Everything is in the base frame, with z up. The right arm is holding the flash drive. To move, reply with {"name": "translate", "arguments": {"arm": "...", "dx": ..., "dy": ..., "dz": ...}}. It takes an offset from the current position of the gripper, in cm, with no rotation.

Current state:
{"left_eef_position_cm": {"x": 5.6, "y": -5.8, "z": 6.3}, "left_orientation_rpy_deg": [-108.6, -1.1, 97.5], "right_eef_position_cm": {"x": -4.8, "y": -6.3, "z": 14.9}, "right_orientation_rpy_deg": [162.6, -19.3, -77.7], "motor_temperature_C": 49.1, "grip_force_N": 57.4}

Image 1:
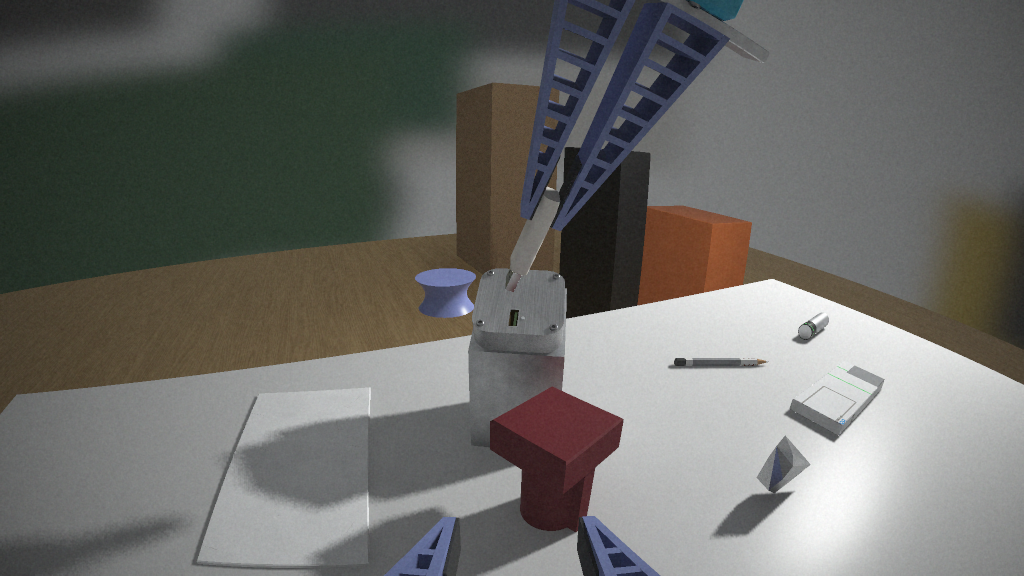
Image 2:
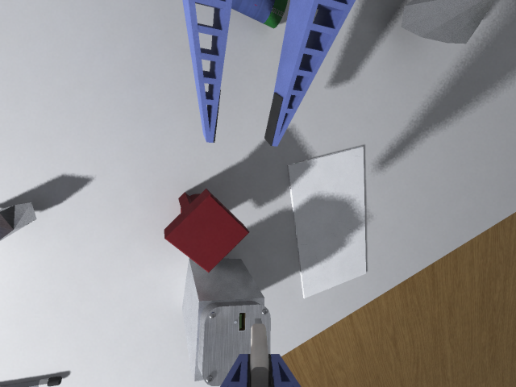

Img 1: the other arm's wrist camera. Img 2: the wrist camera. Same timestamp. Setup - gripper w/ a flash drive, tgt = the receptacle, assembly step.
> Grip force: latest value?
57.4 N
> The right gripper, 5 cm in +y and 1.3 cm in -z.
{"name": "translate", "arguments": {"arm": "right", "dx": 0.0, "dy": 5.0, "dz": -1.3}}
